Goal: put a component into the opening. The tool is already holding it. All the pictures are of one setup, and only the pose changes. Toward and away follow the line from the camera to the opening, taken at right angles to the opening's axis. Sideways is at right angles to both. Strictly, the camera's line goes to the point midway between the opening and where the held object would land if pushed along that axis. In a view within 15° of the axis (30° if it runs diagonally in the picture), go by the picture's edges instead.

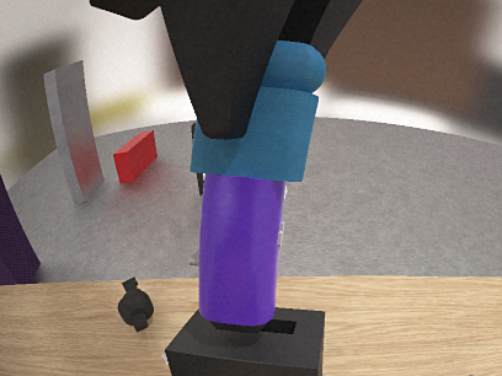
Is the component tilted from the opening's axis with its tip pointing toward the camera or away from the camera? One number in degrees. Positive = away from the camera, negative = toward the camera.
3
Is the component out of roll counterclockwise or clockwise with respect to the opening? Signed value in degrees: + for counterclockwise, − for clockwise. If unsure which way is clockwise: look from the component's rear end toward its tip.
6
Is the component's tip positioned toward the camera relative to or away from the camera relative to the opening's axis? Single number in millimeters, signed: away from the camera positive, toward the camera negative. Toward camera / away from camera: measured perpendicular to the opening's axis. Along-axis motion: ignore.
-4
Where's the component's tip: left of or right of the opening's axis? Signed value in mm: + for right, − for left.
-8
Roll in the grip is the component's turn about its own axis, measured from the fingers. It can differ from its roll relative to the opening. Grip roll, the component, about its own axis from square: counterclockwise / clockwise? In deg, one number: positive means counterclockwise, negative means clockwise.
15
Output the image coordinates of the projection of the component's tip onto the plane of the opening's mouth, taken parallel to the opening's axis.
[239, 335]

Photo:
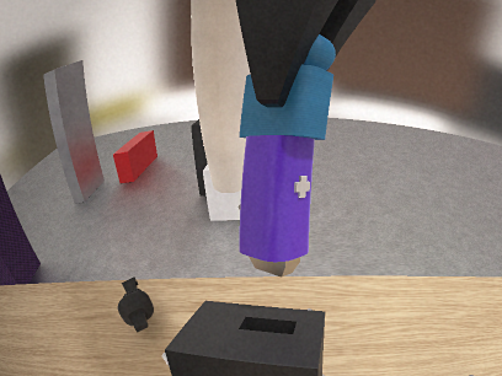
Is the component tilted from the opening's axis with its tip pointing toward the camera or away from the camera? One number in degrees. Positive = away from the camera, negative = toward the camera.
0
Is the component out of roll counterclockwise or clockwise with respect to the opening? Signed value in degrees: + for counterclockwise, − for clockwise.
-30
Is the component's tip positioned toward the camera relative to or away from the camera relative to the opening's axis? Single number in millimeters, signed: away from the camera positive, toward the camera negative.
11
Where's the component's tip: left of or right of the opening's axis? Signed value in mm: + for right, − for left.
2
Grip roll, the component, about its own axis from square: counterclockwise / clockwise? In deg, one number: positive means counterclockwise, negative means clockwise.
-28
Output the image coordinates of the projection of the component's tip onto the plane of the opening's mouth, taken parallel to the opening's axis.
[273, 305]

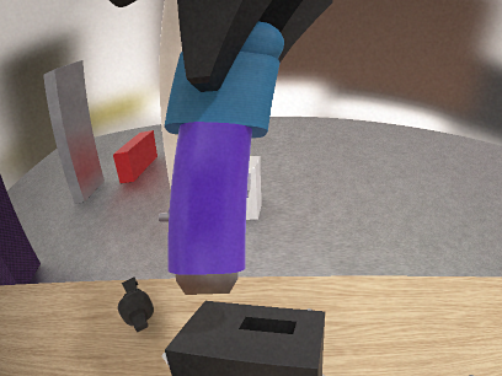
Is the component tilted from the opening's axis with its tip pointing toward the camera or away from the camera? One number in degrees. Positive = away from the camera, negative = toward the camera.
-8
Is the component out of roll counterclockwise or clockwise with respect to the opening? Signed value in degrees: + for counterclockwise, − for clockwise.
23
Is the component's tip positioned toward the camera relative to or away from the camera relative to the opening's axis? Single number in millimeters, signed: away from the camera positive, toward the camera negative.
-3
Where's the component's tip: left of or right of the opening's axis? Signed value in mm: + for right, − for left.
-14
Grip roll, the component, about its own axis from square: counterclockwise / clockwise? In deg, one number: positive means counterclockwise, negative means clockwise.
21
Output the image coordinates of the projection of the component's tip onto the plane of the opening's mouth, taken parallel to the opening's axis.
[213, 336]

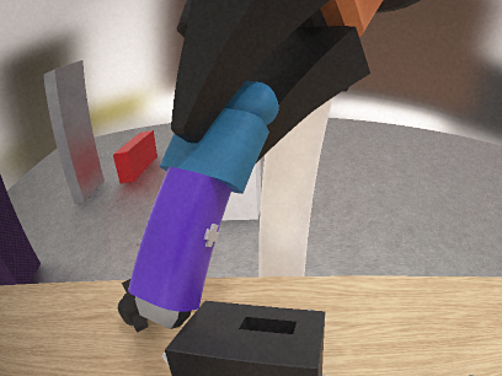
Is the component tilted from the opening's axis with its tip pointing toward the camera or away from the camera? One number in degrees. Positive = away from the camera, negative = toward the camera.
-14
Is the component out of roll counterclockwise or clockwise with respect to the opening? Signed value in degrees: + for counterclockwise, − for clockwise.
-6
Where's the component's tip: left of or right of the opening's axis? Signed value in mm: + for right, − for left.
-28
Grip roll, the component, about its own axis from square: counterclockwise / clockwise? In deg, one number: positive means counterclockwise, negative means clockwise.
15
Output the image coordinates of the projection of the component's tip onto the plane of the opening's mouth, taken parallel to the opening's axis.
[162, 333]

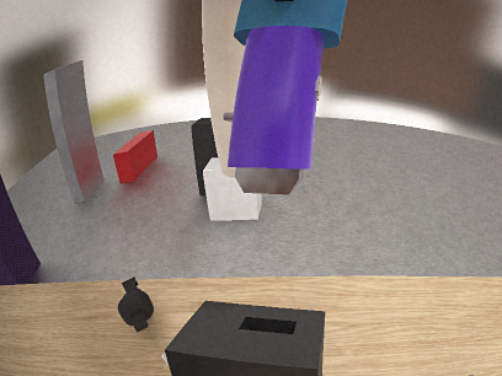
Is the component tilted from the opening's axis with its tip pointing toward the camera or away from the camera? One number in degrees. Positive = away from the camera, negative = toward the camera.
0
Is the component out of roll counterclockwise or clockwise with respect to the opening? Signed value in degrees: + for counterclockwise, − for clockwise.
0
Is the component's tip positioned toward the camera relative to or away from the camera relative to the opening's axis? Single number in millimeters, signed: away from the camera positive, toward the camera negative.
0
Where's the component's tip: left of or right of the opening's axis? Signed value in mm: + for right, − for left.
0
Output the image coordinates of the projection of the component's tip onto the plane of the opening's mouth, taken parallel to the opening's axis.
[268, 325]

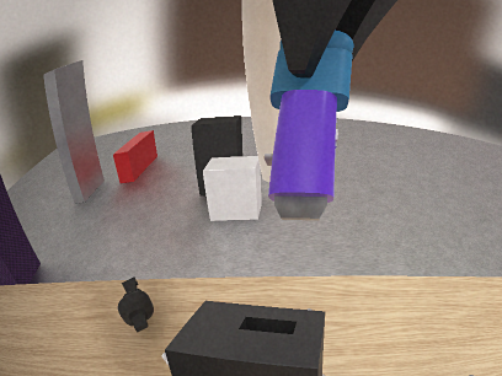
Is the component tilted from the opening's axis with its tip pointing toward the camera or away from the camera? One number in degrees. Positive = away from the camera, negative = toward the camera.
-18
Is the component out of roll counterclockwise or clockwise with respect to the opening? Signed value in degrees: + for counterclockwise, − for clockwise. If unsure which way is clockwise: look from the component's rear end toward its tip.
5
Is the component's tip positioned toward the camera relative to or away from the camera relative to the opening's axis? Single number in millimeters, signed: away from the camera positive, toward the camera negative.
13
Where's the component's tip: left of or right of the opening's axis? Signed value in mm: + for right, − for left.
8
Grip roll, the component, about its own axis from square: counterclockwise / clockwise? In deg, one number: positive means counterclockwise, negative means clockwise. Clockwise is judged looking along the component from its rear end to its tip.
18
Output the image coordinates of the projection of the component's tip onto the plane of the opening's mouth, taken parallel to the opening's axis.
[296, 302]

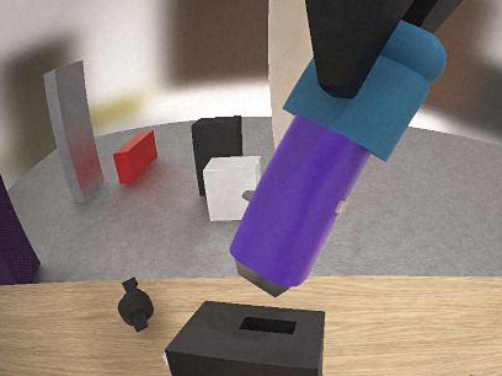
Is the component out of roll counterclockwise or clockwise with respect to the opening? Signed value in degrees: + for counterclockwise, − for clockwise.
-13
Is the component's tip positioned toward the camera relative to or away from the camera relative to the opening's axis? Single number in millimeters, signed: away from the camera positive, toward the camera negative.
-5
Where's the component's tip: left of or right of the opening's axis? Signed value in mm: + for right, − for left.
-1
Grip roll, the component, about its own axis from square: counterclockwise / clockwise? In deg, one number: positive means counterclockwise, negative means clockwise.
1
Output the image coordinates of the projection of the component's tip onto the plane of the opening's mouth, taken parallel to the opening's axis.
[263, 335]
